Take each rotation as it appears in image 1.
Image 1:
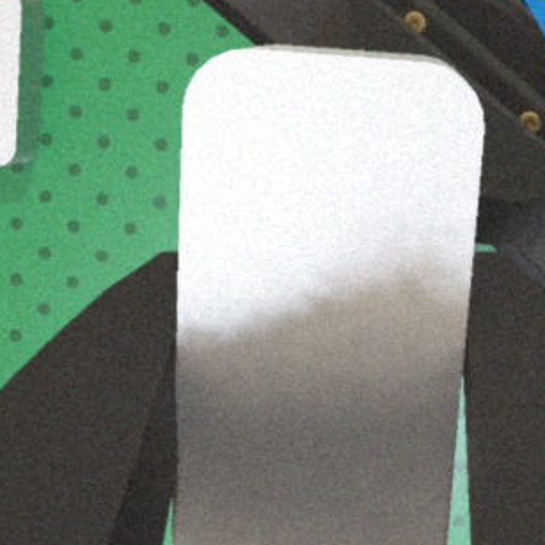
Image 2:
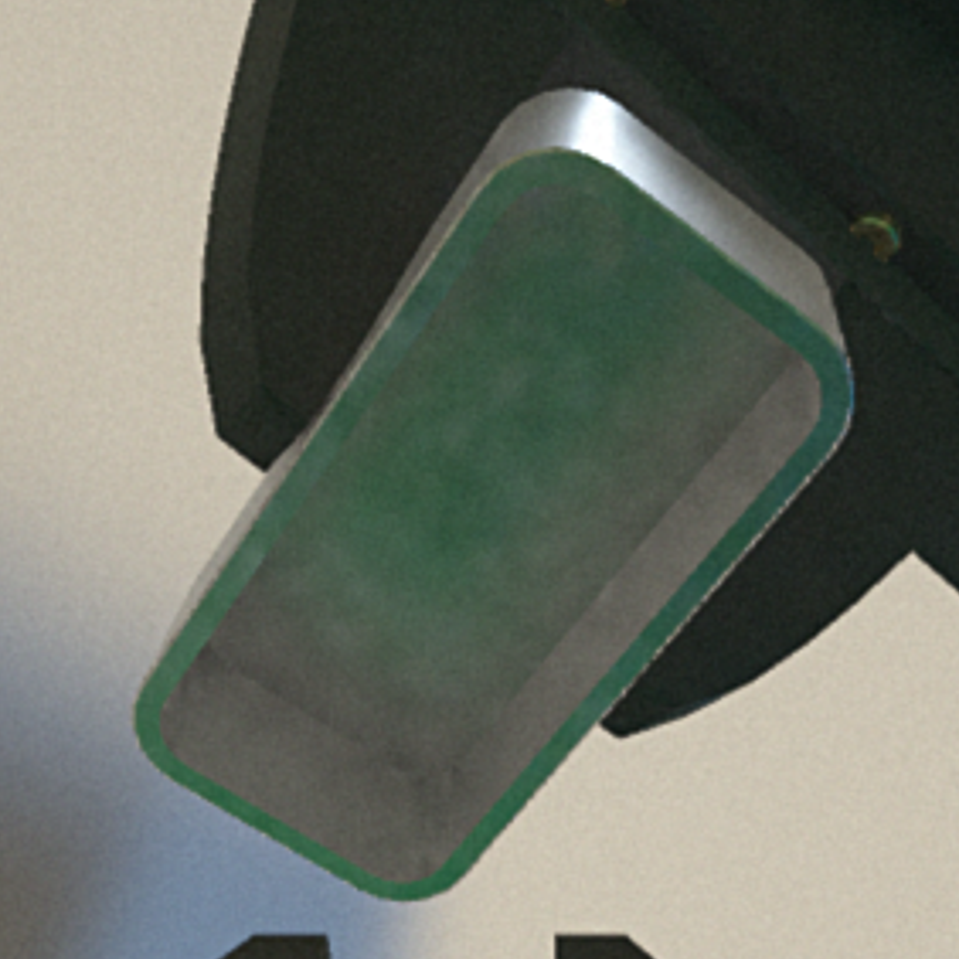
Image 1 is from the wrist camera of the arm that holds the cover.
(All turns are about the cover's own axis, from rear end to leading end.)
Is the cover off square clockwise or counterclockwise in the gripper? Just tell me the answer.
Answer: clockwise
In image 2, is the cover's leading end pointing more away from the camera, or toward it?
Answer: toward
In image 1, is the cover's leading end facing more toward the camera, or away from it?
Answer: away
